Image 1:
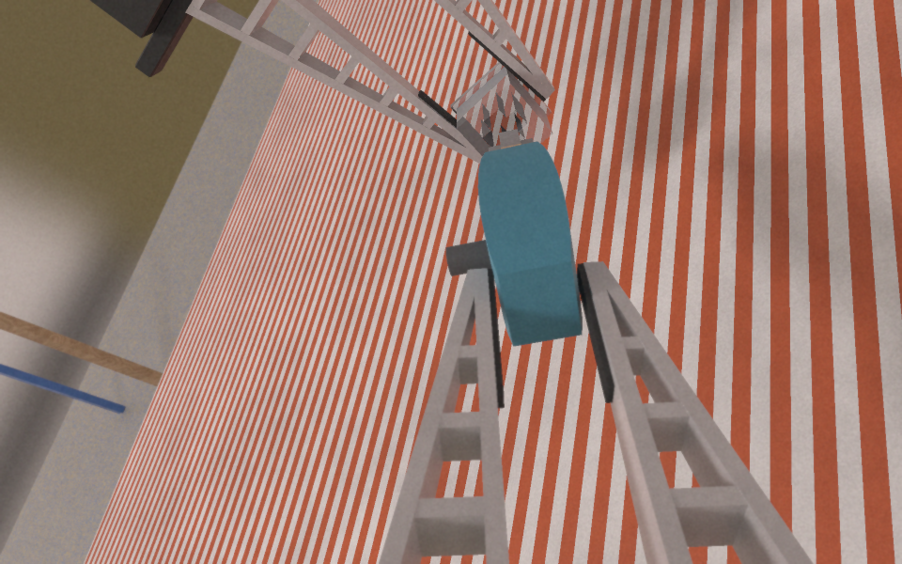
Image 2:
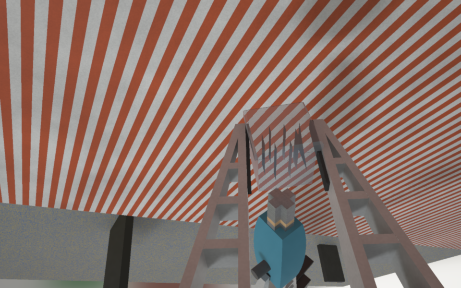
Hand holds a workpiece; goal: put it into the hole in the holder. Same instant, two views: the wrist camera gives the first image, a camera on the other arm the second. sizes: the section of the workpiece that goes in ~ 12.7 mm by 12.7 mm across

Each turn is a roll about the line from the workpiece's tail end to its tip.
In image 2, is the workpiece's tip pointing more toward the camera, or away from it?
toward

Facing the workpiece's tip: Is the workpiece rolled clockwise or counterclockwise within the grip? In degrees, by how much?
clockwise, 8°

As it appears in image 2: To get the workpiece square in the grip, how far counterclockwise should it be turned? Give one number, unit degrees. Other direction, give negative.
+8

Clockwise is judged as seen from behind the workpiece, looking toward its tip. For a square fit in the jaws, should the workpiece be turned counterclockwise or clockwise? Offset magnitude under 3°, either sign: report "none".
clockwise

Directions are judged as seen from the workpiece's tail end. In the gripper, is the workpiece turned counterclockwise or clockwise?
counterclockwise
